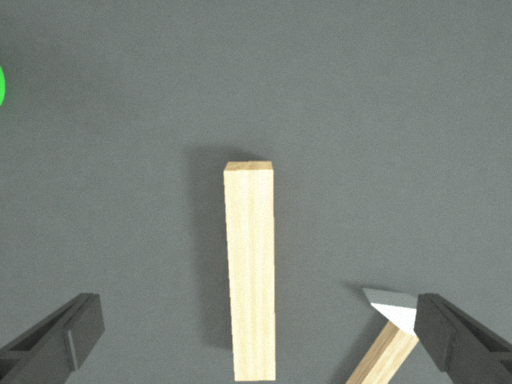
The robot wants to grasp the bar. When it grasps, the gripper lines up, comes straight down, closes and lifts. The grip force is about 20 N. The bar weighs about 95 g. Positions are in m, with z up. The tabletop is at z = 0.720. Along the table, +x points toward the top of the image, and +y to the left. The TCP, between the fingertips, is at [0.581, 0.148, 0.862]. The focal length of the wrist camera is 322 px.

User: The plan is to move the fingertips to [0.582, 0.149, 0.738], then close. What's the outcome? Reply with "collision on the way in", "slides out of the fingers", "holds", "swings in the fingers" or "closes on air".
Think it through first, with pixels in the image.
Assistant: Open fingertips: [183, 197] and [331, 197]
Their height above the table: 0.018 m
Way in: clear.
The fingers overlap it by 0.012 m from their tips.
Width at the pads: 0.031 m
Once gripped, the pads press on it head-on.
Weight: about 95 g
Center of mass: [252, 275], 0.063 m horizontally from the middle of where it's gripped
The pads can hold that.
Answer: holds
